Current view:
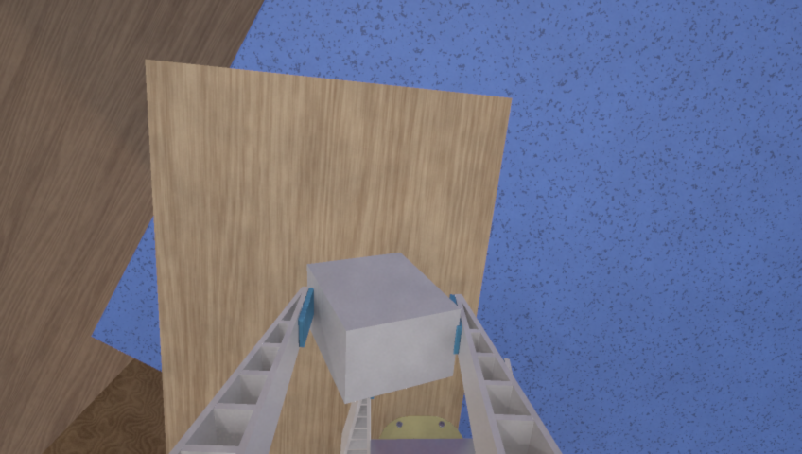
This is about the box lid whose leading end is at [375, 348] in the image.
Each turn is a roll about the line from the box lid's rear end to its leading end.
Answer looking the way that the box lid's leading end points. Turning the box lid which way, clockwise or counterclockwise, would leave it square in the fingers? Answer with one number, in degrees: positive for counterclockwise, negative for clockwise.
-24
